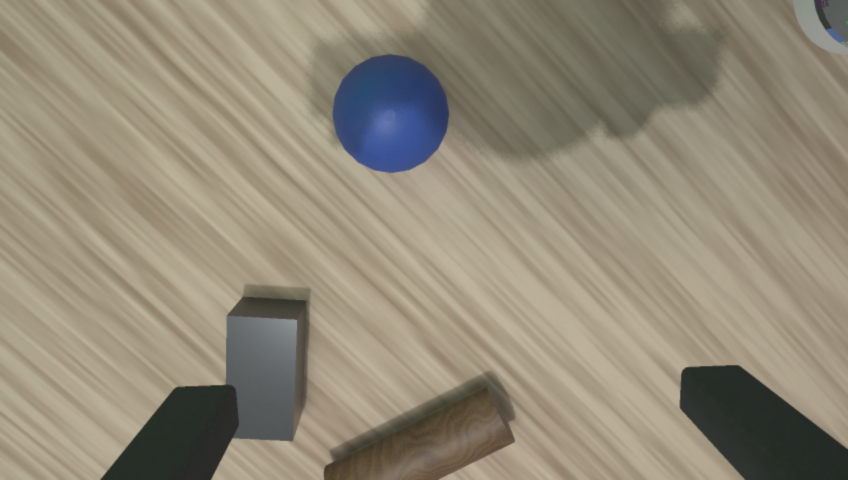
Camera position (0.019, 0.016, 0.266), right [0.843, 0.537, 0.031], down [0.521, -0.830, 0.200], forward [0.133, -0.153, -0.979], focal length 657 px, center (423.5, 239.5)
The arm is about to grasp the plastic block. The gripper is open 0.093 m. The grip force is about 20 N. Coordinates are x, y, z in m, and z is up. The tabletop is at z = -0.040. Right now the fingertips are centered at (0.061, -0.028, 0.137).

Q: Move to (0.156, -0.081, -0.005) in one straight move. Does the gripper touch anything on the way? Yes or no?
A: No
